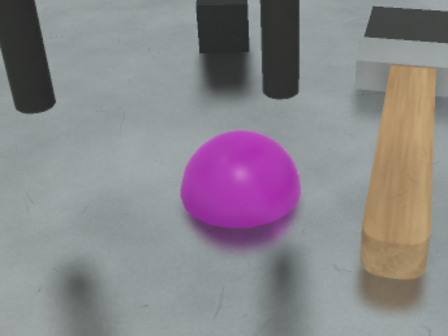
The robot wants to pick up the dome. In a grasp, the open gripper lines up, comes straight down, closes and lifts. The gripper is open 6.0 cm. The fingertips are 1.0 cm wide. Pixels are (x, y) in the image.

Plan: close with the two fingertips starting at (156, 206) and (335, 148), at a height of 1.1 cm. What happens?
It slips out of the fingers as they lift.
